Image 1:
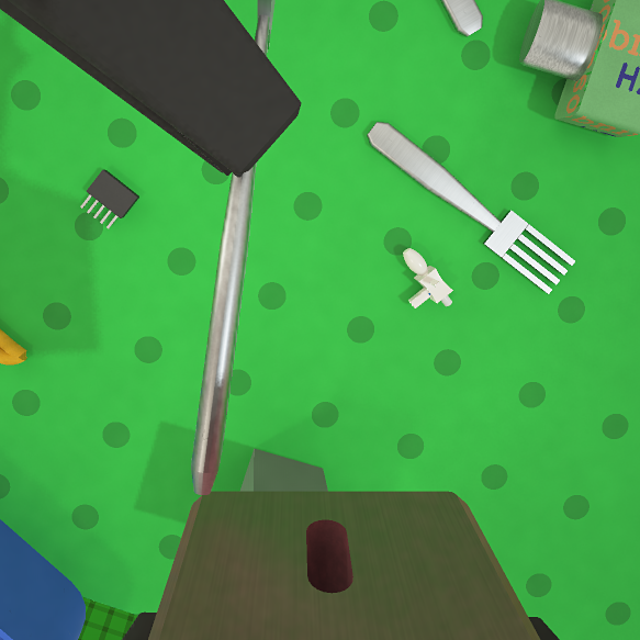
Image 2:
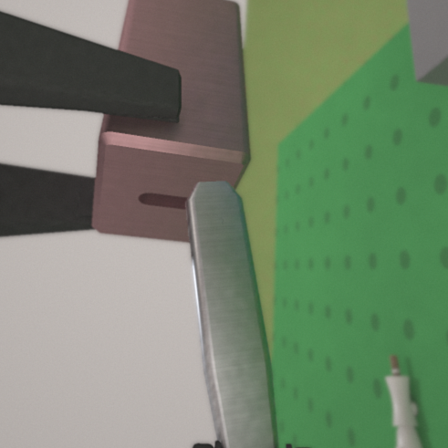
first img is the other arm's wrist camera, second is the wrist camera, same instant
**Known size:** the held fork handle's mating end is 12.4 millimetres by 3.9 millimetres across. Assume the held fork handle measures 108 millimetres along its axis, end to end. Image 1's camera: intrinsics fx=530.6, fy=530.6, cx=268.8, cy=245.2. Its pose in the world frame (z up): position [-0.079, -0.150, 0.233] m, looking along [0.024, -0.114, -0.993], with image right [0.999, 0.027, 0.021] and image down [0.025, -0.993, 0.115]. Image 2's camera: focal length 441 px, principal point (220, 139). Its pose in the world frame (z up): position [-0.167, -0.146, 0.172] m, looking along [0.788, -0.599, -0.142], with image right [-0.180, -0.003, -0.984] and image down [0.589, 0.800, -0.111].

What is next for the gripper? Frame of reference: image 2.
Swing the held fork handle's rear end 8° to the left and 10° toward the viewer, pivoting on its leading end. Turn it 4° clockwise, as seen from its rear end. Move the held fork handle 10 mm to the left and 16 mm away from the viewer. Then guide it straight in.
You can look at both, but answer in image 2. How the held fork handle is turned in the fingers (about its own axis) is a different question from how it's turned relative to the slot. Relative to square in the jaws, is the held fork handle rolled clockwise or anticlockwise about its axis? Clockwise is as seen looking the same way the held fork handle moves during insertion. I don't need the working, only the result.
Clockwise
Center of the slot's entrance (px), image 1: (328, 552)
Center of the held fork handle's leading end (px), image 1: (204, 484)
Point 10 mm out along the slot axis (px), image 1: (326, 482)
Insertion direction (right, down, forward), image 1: [0.03, 0.99, 0.11]
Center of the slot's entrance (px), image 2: (166, 201)
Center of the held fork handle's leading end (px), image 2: (211, 183)
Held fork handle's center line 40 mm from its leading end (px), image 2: (242, 397)
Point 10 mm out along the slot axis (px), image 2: (164, 237)
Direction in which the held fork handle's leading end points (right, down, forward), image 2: [-0.14, -0.86, 0.48]
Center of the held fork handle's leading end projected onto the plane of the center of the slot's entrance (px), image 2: (211, 163)
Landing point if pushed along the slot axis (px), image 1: (205, 519)
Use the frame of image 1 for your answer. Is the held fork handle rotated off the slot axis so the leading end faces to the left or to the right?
Left
